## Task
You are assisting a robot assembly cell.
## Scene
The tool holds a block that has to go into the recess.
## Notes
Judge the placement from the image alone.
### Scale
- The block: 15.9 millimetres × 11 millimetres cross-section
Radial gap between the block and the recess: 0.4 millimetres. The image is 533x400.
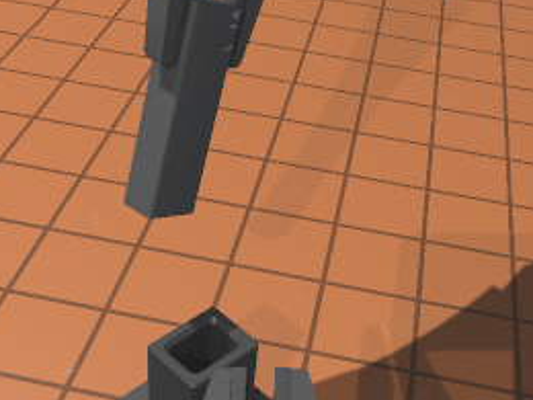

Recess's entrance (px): [203, 344]
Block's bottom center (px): [158, 208]
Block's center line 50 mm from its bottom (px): [201, 12]
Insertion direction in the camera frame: [-0.09, 0.77, 0.64]
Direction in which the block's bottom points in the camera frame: [-0.25, 0.90, 0.35]
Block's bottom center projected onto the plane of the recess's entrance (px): [158, 306]
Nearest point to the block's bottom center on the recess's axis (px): [208, 245]
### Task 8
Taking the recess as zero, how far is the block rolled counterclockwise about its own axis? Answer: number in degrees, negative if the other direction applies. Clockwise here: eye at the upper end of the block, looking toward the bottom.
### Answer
0.0
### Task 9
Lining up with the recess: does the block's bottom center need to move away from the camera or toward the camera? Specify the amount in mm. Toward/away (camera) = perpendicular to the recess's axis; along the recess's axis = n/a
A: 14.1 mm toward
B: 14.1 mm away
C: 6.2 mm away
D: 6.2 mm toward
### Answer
A
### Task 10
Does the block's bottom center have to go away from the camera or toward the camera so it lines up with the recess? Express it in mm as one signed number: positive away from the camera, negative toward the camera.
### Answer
-14.1
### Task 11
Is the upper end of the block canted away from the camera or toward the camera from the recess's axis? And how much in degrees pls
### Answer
Away, 17.6°
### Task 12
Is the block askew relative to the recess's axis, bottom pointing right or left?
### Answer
Left
